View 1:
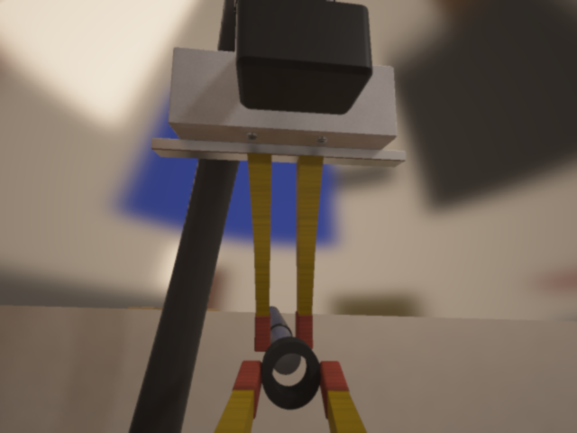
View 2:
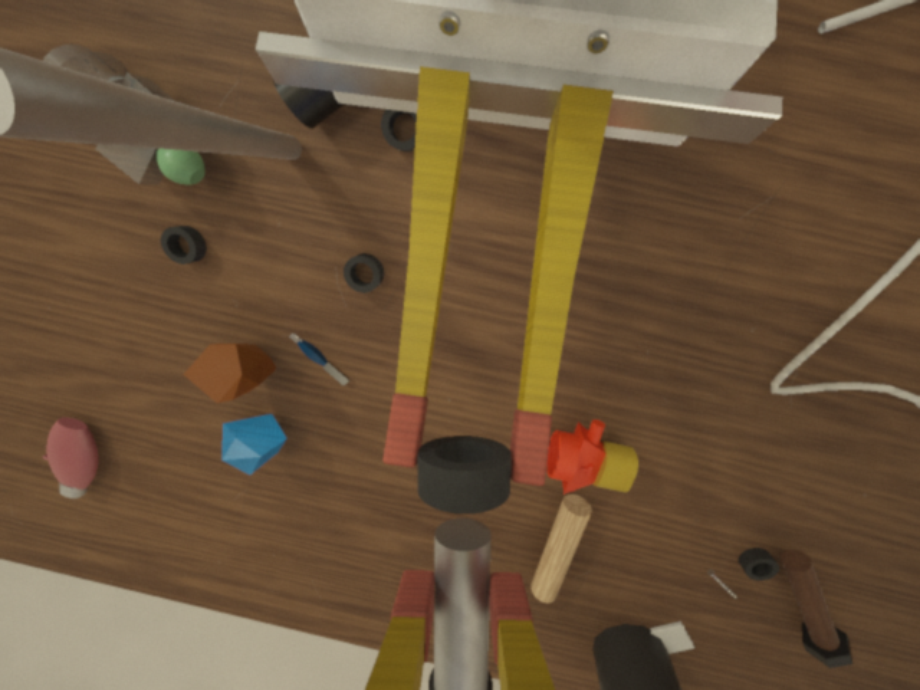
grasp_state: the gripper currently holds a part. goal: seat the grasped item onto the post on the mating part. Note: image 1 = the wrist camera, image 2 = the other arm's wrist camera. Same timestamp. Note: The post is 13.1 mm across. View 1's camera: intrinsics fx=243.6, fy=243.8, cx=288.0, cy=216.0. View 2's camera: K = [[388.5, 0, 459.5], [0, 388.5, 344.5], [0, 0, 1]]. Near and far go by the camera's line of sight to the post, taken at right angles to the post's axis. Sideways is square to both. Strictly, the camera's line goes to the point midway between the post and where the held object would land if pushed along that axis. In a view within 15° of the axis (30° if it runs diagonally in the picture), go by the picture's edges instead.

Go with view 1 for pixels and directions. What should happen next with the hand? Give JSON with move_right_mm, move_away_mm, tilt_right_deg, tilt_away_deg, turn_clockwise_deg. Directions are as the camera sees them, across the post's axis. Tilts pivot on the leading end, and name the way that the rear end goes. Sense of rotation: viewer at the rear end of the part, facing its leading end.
{"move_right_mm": 0.0, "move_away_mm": 0.0, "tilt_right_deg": 0, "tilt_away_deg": 0, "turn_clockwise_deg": 0}
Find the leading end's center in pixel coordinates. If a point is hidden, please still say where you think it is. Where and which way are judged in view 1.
(288, 365)
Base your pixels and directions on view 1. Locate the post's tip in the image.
(286, 357)
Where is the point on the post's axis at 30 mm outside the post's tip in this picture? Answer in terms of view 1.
(295, 386)
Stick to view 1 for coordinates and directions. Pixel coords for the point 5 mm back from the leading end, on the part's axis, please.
(290, 370)
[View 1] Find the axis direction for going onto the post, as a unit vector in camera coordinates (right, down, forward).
[-0.11, 0.26, 0.96]
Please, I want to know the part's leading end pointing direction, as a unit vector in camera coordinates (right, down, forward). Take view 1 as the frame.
[-0.11, 0.26, 0.96]
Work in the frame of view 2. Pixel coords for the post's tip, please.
(463, 533)
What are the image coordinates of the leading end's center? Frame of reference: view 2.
(463, 490)
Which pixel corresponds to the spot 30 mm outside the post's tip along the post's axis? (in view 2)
(465, 407)
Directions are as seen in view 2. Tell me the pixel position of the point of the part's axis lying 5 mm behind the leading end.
(464, 469)
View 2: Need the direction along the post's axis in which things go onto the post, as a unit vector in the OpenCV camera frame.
[-0.01, 0.99, 0.10]
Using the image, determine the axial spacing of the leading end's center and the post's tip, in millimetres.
11 mm
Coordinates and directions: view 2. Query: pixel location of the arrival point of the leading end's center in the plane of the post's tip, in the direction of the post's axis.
(463, 533)
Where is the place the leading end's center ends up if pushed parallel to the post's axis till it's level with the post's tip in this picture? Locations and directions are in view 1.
(286, 357)
